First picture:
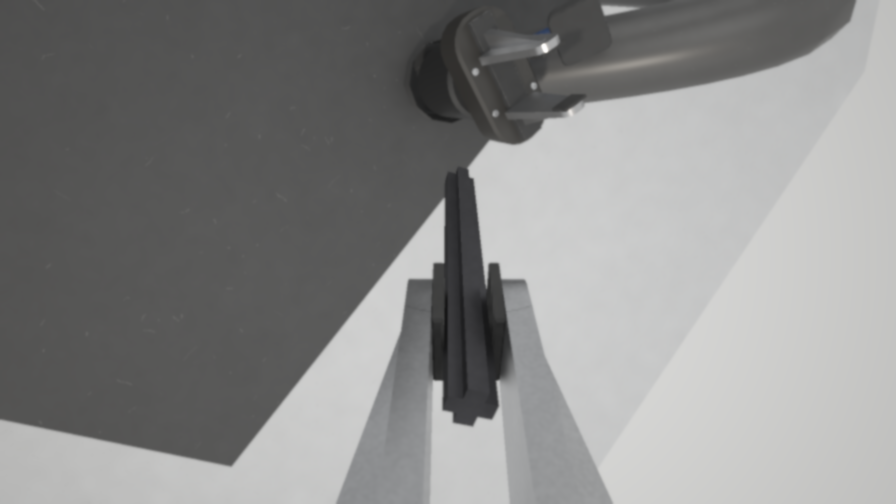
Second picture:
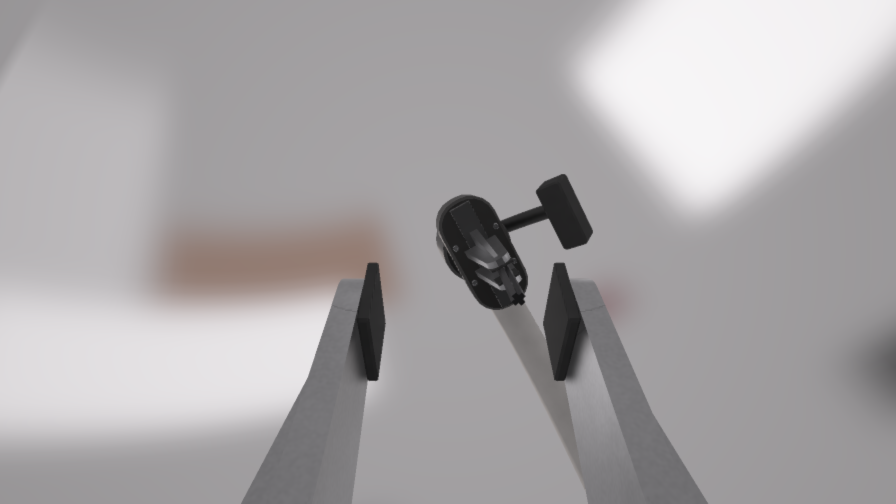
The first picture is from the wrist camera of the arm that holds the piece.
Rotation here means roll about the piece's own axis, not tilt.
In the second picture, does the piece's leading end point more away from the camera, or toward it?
toward

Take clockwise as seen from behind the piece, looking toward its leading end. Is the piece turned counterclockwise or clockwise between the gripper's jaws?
clockwise
